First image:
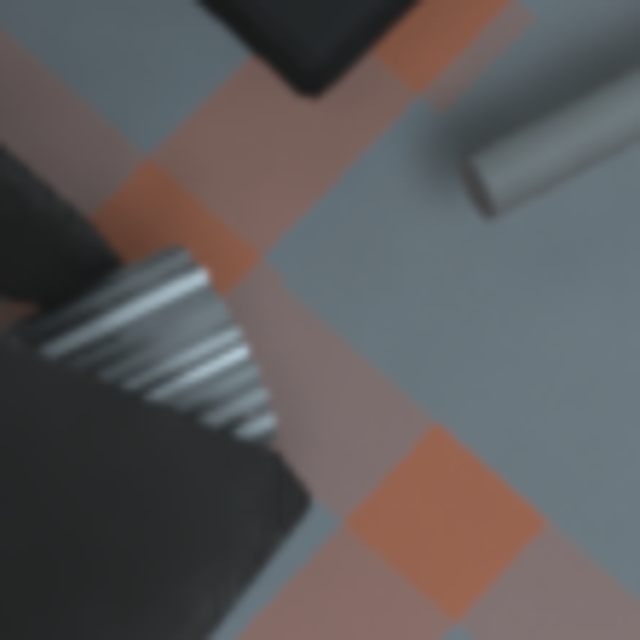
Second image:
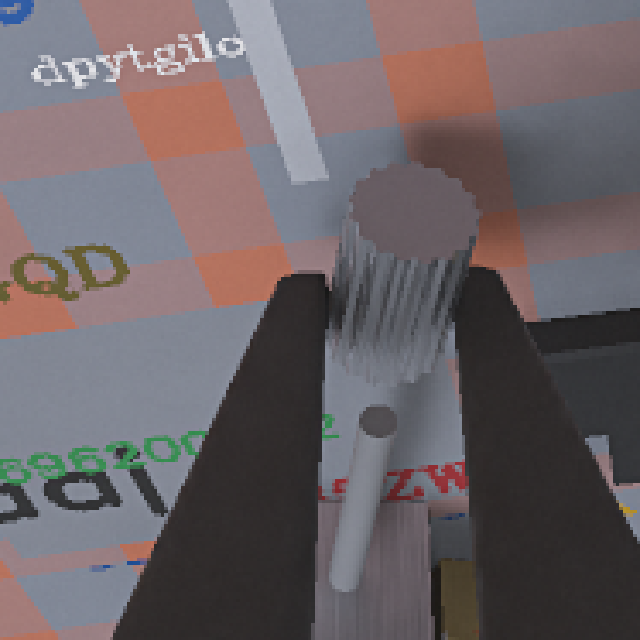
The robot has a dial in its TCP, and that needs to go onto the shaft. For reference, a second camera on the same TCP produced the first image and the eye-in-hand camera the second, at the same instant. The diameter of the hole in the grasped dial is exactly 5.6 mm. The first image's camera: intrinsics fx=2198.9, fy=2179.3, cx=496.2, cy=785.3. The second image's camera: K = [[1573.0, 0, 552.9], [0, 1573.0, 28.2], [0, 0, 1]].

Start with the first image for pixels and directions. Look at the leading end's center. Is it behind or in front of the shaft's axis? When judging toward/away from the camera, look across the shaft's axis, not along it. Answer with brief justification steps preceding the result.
The first image: leading end at (226, 342), shaft at (476, 188)
The second image: leading end at (383, 335), shaft at (378, 421)
Let g be the gap along the axis, d the offset away from the first image's camera, and s the offset downward in the first image
s ≈ 1.4 mm
In the first image it looks 21.3 mm out along the axis: 0.95 g + 0.3 d = 21.3
In the second image it looks 10.5 mm out along the axis: 0.55 g + 0.83 d + 0.06 s = 10.5
Solving: g = 23.3 mm, d = -2.9 mm
Answer: in front

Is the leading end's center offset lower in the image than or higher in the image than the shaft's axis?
lower

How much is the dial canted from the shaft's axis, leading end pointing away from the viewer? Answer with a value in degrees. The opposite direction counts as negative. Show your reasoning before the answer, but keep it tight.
If it were straight, the dial would be seen about 80° from end-on
It's seen about 81° from end-on
Its back end leans 81 - 80 = 1° away from the viewer, so its leading end points toward the viewer
Answer: -1
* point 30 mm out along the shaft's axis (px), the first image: (131, 370)
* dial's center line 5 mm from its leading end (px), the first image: (165, 372)
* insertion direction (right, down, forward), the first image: [0.85, -0.50, 0.18]
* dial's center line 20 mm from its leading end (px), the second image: (409, 232)
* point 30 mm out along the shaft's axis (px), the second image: (407, 287)
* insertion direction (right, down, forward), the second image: [-0.19, 0.73, 0.66]
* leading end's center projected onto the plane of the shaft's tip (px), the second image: (363, 436)
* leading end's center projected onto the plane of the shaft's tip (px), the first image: (495, 199)

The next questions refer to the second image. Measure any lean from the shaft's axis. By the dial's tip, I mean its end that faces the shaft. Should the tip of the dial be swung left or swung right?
It should be swung right.
